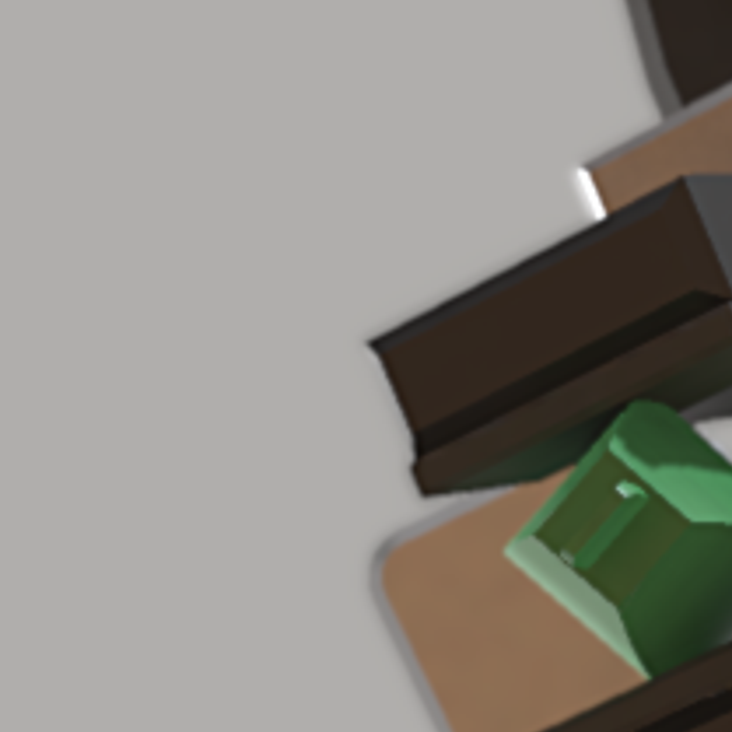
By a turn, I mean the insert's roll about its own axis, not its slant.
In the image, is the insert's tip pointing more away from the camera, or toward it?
toward
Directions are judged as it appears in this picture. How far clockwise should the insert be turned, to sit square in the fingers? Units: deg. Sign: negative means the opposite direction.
+26
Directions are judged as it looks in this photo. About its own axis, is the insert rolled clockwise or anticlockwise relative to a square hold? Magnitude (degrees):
26 degrees anticlockwise
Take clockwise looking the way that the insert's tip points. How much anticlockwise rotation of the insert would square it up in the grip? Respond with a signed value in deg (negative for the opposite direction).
+26
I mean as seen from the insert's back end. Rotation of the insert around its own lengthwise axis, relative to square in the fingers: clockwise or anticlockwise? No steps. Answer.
clockwise
